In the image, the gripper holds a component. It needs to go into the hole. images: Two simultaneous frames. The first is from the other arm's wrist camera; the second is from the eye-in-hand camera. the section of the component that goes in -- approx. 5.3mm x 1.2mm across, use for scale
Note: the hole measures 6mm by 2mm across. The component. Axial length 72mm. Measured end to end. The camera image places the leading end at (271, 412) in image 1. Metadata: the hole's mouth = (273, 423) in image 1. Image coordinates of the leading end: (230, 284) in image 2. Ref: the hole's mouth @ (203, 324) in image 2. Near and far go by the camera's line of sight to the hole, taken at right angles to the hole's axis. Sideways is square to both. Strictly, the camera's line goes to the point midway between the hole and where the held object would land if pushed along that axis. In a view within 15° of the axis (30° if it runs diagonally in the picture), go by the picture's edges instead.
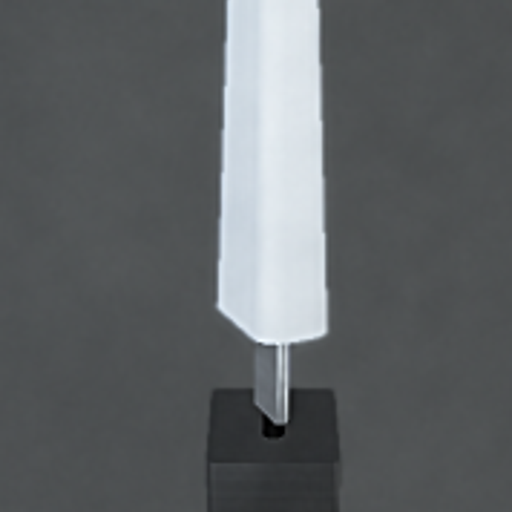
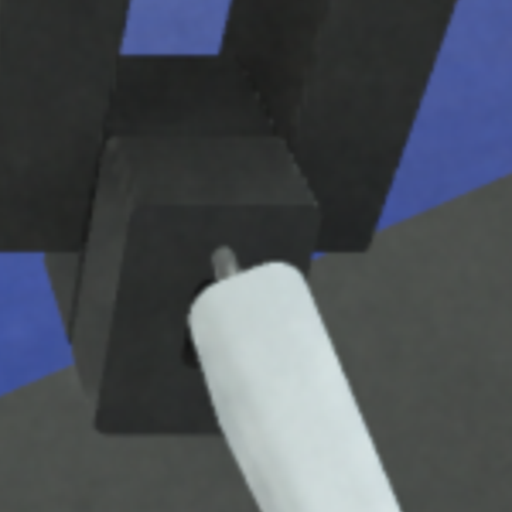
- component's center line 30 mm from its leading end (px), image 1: (272, 46)
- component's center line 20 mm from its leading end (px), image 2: (310, 465)
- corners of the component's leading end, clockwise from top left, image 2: (208, 251), (229, 243), (250, 317), (230, 325)
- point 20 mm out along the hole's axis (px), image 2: (277, 505)
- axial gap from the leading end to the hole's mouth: 2.9 mm
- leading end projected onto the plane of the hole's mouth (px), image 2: (219, 261)
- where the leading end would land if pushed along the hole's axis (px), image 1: (271, 444)

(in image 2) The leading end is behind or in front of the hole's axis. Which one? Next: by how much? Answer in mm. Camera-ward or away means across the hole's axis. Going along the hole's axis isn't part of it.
in front, 3.5 mm

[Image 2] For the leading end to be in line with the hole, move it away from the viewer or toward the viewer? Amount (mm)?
away, 3.5 mm

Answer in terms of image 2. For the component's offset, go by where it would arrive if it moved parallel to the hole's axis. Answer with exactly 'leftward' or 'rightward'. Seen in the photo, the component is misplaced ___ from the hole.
rightward

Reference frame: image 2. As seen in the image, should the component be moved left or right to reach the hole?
Left

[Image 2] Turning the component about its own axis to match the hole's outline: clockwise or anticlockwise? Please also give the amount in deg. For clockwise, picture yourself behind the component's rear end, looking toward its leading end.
clockwise, 24.8°
